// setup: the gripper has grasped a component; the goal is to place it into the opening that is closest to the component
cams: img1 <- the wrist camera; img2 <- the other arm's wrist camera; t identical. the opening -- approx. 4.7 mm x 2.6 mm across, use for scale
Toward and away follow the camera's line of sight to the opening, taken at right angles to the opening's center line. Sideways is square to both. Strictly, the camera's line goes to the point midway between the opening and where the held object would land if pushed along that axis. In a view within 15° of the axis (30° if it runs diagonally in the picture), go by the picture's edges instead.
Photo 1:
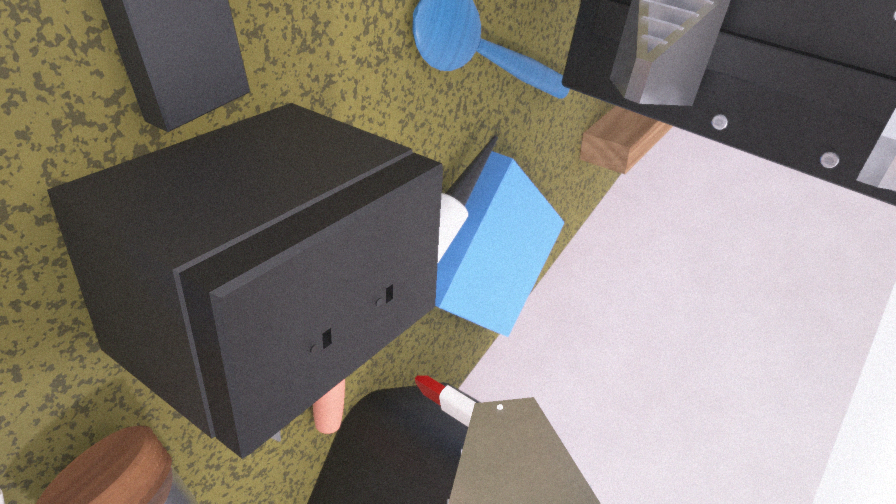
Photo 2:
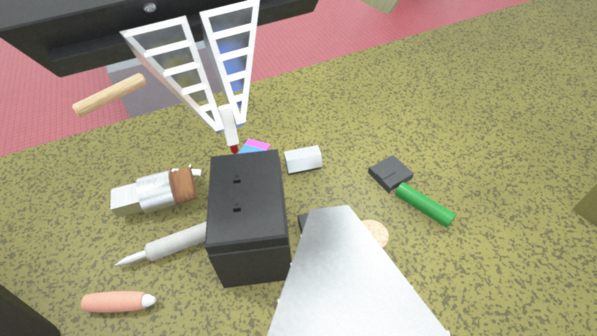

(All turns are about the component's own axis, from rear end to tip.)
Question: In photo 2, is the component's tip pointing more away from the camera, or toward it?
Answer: away
